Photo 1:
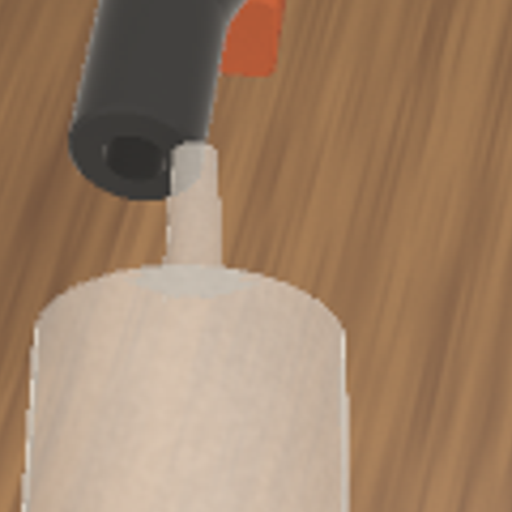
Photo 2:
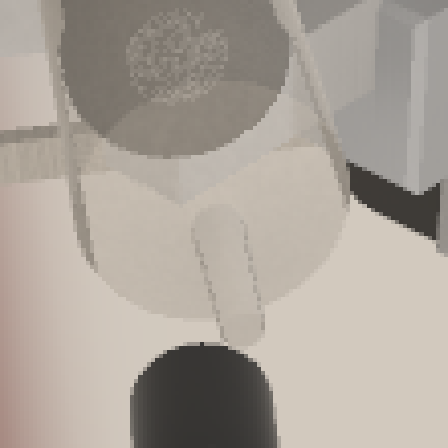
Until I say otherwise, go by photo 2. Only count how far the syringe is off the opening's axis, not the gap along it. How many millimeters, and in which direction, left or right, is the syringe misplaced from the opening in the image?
4 mm, right
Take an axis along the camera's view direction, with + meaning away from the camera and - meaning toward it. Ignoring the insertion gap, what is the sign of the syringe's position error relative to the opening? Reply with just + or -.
-
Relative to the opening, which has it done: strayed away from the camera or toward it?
toward
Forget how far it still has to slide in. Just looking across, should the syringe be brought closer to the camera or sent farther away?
farther away
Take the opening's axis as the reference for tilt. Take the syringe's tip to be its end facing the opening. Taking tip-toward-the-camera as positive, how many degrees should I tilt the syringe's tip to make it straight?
7.1 degrees
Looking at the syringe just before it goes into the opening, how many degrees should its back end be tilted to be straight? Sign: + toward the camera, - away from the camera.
-7.1°
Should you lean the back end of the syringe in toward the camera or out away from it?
away
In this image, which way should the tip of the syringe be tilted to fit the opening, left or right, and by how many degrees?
Left, 4.5 degrees
